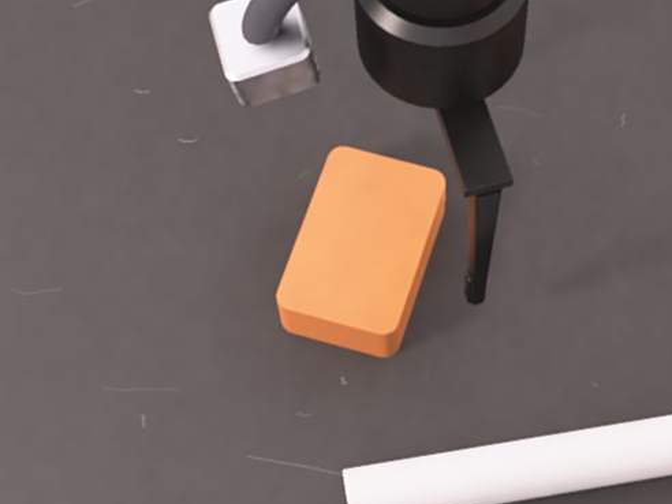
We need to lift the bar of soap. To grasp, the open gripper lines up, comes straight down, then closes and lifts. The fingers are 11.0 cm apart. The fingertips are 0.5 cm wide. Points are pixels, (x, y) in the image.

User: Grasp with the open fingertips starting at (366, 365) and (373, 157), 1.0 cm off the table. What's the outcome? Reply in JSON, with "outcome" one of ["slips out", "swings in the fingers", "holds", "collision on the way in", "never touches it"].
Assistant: {"outcome": "holds"}
